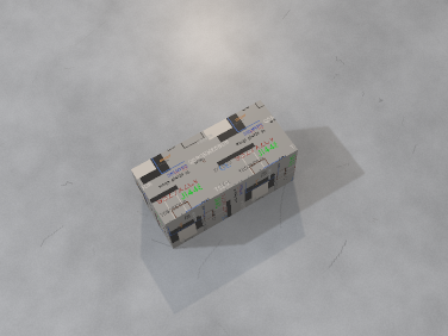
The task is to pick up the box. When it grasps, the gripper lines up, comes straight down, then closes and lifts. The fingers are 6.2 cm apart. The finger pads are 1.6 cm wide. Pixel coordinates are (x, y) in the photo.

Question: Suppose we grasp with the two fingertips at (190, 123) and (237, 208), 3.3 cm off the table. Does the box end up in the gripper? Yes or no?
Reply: Yes
